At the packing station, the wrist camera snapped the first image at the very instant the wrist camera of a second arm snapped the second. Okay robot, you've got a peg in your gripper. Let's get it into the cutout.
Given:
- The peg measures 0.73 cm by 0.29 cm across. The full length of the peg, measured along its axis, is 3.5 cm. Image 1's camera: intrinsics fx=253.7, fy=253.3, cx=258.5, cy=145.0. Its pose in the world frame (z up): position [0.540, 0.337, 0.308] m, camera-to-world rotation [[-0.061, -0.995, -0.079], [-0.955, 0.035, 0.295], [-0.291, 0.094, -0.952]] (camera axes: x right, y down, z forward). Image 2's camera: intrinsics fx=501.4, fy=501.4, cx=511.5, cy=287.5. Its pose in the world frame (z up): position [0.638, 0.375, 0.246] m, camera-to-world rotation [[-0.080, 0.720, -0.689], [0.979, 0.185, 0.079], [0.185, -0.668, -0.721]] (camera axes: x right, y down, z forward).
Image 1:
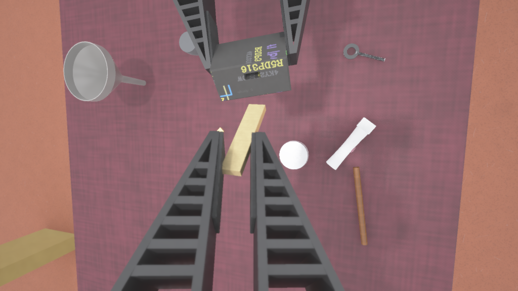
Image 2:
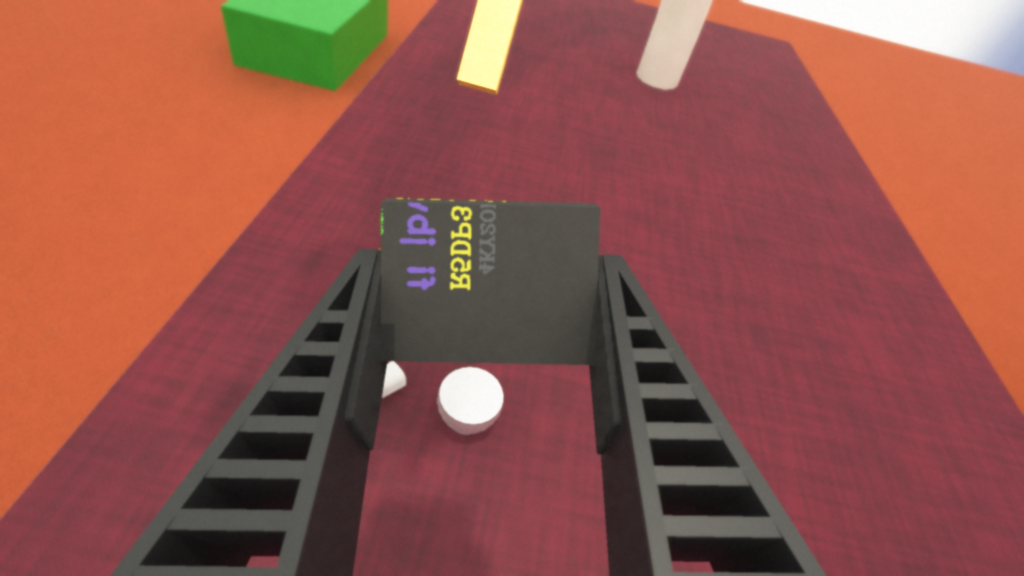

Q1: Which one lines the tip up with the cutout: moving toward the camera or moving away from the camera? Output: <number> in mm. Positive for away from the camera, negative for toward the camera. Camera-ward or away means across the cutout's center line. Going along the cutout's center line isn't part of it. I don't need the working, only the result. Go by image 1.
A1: -2.1
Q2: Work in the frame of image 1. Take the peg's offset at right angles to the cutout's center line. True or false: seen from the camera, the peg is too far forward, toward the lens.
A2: False
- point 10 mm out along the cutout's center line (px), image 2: [488, 147]
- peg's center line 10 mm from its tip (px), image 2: [491, 33]
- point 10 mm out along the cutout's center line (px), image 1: [251, 87]
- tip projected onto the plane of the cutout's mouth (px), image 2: [475, 204]
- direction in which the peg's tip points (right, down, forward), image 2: [-0.27, 0.96, 0.07]
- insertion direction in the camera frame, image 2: [-0.02, 1.00, 0.08]
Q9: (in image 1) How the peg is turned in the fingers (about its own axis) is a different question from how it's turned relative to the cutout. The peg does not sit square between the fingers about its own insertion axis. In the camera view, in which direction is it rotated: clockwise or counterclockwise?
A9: Counterclockwise
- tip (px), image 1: [257, 107]
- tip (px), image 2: [477, 87]
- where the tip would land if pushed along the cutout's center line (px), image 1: [258, 79]
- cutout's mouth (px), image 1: [252, 75]
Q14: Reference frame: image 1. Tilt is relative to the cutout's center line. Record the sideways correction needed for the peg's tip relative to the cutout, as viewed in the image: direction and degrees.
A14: Left, 14°
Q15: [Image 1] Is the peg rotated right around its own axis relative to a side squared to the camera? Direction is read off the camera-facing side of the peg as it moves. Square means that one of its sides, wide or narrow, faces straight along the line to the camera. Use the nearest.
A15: no
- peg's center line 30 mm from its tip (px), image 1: [235, 160]
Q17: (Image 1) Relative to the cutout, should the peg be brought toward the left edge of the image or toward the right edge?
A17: It should be brought toward the left edge.
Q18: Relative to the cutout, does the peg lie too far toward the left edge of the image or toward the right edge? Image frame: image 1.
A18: It lies too far toward the right edge.
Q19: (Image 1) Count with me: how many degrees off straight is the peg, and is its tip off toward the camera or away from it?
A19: 4 degrees, toward the camera.
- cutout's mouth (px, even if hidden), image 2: [486, 203]
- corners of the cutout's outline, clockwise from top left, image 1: [243, 74], [259, 71], [260, 77], [245, 79]
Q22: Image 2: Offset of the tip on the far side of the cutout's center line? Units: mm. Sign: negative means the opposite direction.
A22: 2.9
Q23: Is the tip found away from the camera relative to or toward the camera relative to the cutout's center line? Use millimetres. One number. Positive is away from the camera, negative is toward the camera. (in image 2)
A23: 2.9
